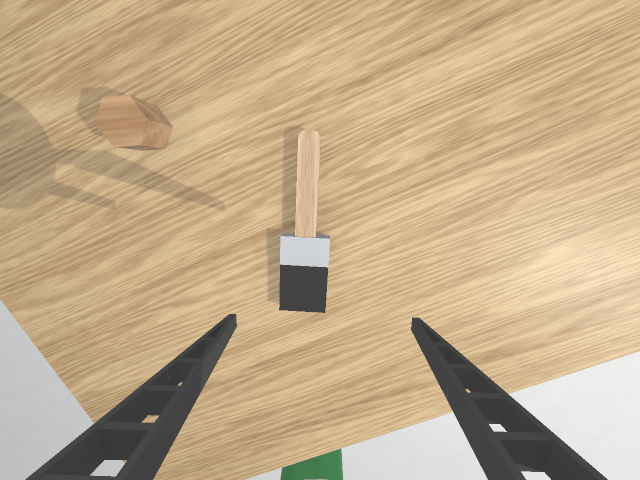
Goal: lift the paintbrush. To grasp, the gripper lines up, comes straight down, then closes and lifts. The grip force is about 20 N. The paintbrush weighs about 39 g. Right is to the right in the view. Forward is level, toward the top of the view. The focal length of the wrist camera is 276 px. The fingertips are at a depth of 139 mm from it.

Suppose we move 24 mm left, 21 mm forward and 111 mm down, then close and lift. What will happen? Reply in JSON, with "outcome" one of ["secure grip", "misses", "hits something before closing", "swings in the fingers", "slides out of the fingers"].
{"outcome": "secure grip"}
